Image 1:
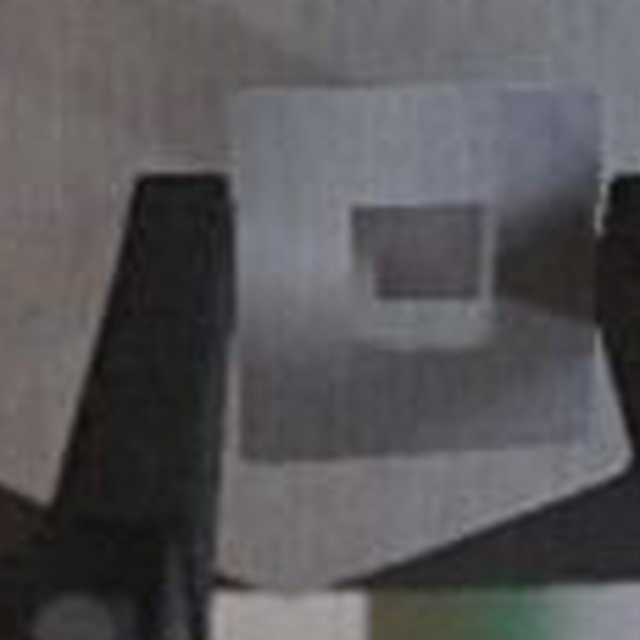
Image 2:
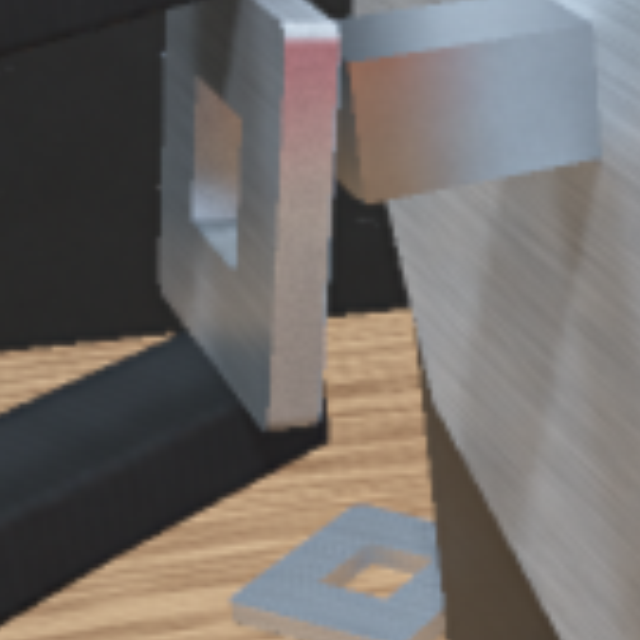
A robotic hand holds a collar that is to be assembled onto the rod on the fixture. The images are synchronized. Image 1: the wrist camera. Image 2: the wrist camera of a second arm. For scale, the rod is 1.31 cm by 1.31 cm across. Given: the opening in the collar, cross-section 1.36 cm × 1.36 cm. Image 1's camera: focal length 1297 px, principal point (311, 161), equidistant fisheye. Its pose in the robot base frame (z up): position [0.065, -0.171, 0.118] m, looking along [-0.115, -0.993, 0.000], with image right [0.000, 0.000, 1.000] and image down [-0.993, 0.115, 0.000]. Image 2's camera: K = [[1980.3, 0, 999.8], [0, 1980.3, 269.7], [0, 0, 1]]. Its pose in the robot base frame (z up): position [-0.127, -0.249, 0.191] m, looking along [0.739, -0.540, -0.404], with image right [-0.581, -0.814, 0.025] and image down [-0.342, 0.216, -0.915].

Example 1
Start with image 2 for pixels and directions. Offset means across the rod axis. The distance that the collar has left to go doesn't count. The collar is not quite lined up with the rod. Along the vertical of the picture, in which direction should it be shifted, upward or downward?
Upward
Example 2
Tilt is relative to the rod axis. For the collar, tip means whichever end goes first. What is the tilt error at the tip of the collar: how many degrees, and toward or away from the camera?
3° away from the camera
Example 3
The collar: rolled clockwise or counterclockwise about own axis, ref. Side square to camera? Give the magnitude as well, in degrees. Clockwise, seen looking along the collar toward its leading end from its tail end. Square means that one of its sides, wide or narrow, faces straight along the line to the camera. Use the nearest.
18° clockwise
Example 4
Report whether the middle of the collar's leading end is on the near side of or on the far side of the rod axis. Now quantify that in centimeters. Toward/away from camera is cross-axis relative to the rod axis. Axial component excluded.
0.06 cm to the near side
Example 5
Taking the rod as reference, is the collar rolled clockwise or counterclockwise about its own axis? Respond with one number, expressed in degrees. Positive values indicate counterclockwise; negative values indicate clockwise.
0
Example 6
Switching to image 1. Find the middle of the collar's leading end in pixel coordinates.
(411, 268)
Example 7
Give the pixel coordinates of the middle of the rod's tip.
(441, 237)
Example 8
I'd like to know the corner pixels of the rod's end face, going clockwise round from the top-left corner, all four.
(376, 172), (506, 172), (503, 299), (375, 300)
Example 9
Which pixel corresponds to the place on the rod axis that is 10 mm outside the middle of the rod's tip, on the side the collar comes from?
(451, 255)
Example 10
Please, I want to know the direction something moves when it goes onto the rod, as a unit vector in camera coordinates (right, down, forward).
[0.00, -0.12, 0.99]
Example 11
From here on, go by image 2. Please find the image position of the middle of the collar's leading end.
(267, 170)
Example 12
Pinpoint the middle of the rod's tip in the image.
(331, 113)
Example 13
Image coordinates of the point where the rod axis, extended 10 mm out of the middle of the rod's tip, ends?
(216, 133)
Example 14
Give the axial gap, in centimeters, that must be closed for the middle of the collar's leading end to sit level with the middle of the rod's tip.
0.66 cm
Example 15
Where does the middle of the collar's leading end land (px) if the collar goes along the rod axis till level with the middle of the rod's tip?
(343, 156)
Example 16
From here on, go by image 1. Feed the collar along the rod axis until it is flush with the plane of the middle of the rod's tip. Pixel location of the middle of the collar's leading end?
(406, 255)
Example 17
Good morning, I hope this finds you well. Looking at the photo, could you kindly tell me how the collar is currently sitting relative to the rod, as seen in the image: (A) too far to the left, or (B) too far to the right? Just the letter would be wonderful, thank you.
A
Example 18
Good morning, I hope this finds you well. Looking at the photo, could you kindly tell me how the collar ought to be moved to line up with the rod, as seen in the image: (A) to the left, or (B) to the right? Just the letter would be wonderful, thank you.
B
